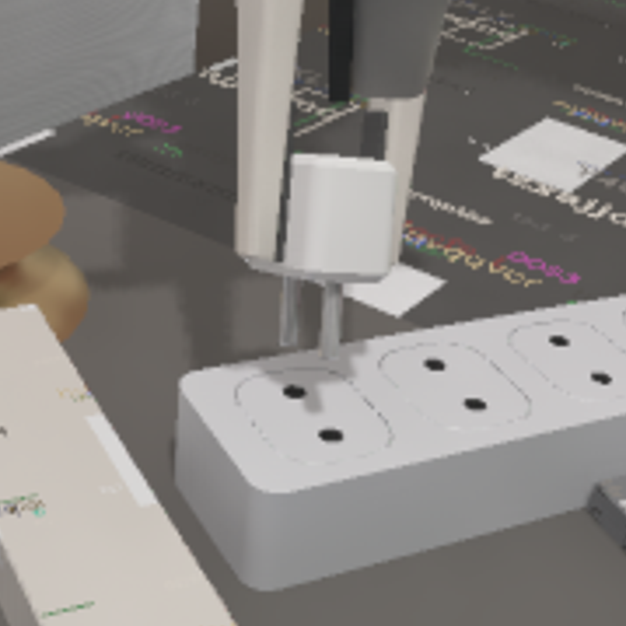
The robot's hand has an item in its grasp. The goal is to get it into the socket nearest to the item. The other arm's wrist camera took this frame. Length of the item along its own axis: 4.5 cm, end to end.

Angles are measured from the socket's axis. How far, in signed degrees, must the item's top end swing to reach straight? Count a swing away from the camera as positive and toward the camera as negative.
-24°
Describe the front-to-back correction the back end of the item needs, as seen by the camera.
Leaning toward the camera
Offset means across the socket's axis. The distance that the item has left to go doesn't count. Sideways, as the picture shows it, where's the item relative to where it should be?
Too far left
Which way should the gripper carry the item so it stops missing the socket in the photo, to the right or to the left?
It should carry it to the right.
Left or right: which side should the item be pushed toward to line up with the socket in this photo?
right
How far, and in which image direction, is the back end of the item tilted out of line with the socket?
3° to the left
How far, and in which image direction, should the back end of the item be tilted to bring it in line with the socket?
3° to the right
